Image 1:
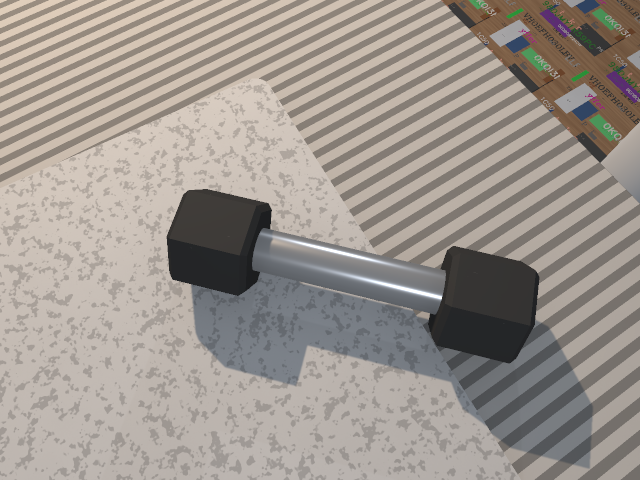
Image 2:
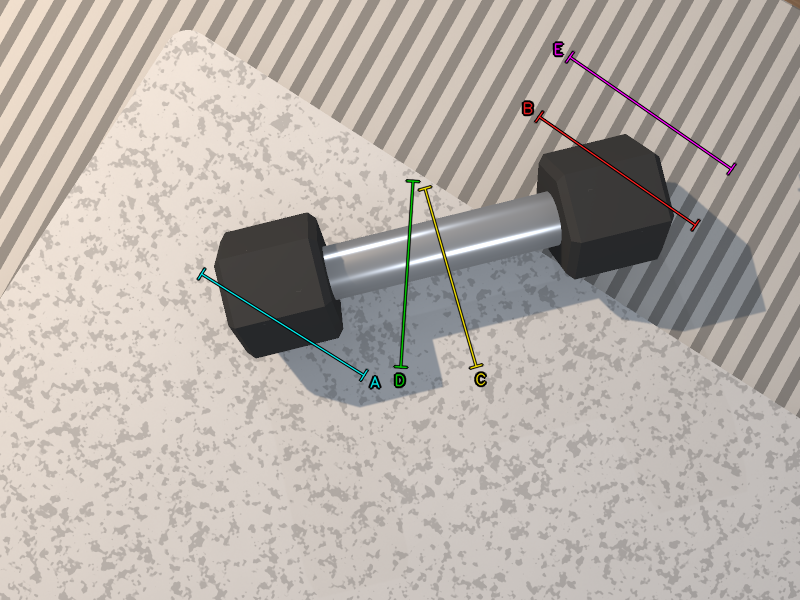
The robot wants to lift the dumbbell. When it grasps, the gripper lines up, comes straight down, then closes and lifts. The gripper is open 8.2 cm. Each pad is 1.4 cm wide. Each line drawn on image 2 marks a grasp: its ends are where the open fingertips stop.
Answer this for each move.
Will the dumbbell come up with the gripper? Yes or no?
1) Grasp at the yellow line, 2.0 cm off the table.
Yes
